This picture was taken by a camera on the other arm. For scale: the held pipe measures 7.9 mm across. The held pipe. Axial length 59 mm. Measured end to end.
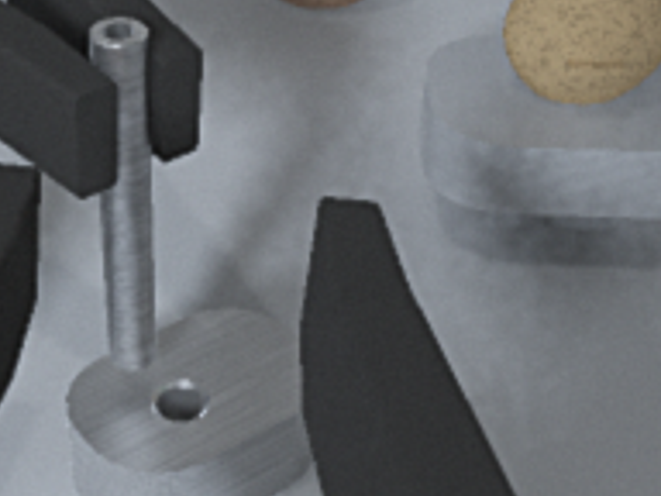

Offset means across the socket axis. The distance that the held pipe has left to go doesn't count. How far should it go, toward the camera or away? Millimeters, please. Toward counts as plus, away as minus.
+6 mm
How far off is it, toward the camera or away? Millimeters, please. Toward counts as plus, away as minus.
-6 mm
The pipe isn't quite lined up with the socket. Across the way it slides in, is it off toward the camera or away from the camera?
away
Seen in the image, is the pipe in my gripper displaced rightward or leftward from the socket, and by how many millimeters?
Leftward, 8 mm
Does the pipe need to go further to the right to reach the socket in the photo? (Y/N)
Y
